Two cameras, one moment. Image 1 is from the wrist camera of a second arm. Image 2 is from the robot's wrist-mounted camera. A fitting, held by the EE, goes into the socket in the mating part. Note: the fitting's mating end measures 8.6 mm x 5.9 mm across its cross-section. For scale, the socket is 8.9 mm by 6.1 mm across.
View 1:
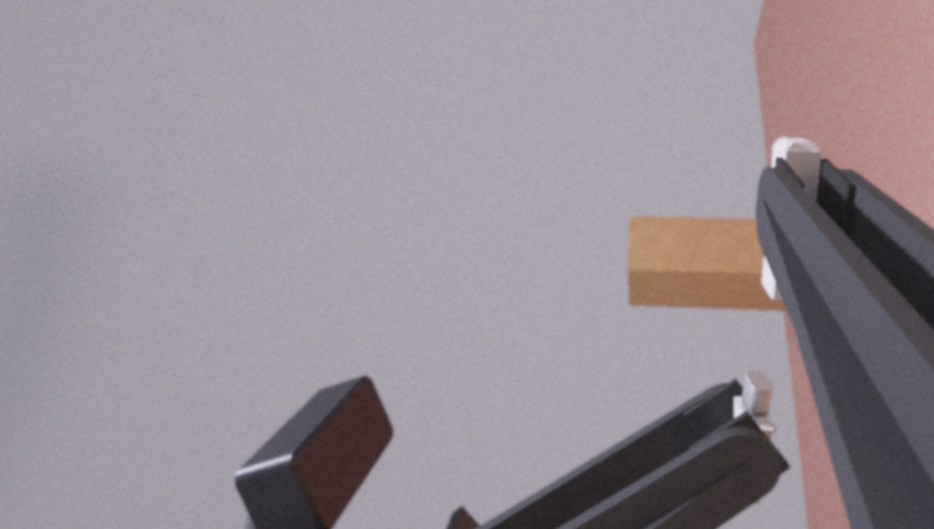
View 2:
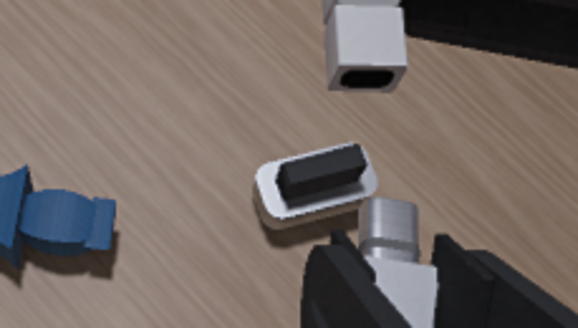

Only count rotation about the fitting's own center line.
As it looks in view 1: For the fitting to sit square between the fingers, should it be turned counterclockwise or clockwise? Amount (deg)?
clockwise, 6 deg

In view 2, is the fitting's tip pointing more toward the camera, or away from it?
away

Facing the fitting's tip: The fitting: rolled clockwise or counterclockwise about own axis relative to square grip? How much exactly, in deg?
counterclockwise, 6 deg
